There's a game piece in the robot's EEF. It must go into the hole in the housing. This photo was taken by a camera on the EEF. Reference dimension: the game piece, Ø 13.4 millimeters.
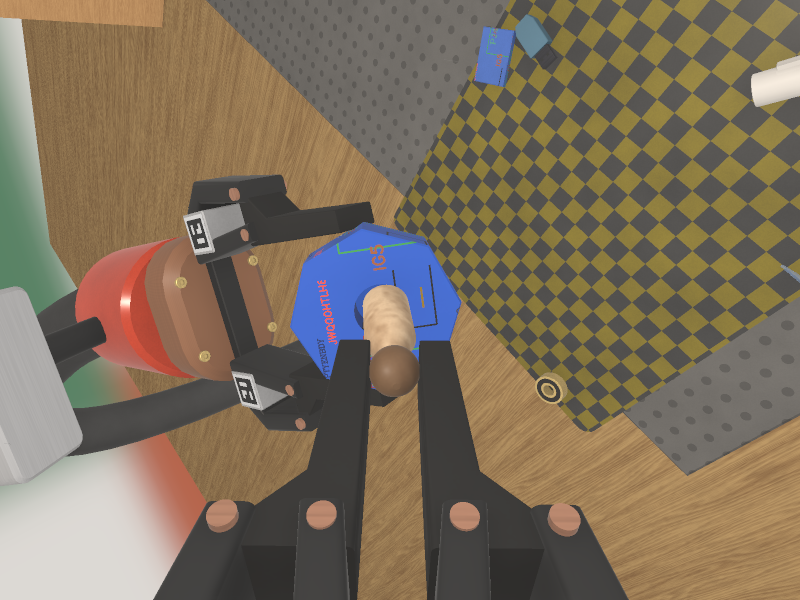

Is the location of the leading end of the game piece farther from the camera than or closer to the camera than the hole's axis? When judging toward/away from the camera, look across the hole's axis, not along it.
Closer
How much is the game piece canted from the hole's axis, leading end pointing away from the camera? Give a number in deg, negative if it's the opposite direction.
-11.0
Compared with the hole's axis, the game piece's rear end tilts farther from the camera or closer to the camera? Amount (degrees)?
Farther, 11.0°
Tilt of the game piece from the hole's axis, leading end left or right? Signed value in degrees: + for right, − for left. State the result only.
-2.5
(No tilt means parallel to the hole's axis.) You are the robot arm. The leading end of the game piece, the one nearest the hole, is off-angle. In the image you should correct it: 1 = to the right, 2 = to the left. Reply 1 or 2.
1
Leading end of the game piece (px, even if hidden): x=385, y=304
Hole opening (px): x=381, y=310
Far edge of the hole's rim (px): x=382, y=336
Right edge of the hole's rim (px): x=409, y=309
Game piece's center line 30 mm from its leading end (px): x=393, y=364
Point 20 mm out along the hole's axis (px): x=382, y=333
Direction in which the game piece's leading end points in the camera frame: [-0.08, -0.45, 0.89]
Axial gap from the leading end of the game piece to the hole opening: 8.2 mm
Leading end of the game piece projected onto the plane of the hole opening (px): x=385, y=296
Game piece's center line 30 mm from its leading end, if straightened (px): x=387, y=342
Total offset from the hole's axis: 4.7 mm
